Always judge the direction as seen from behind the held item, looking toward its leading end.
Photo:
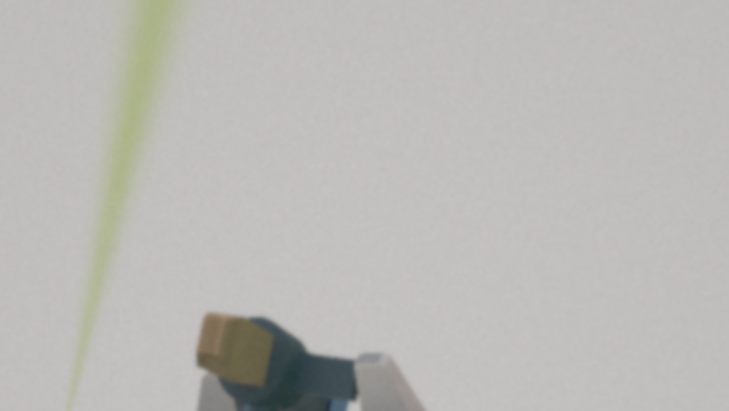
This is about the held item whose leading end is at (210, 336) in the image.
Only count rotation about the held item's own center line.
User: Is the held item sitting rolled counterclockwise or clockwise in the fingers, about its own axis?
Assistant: counterclockwise
